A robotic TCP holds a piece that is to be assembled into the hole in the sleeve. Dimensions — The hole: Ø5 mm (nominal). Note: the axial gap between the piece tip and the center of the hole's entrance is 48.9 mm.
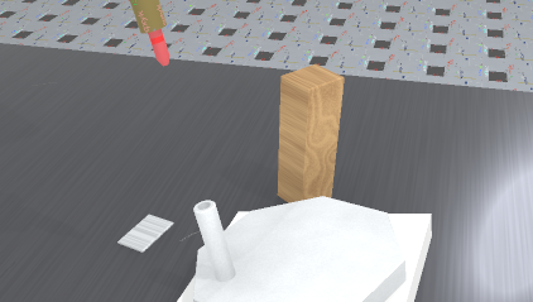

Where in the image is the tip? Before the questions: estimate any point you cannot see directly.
(165, 64)

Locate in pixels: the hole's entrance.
(204, 205)

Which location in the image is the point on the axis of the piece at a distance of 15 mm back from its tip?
(149, 14)

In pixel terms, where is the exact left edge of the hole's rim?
(197, 207)

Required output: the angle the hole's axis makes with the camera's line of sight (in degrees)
62°

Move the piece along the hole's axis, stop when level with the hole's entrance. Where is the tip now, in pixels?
(206, 198)

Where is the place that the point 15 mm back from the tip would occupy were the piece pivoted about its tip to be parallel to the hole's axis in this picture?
(150, 14)

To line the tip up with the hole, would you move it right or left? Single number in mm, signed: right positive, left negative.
-1.7

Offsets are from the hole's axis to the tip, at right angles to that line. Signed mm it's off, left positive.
-1.7 mm

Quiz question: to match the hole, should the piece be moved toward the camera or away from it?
Toward it

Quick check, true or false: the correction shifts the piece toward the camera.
True

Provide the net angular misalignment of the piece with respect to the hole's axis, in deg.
2°
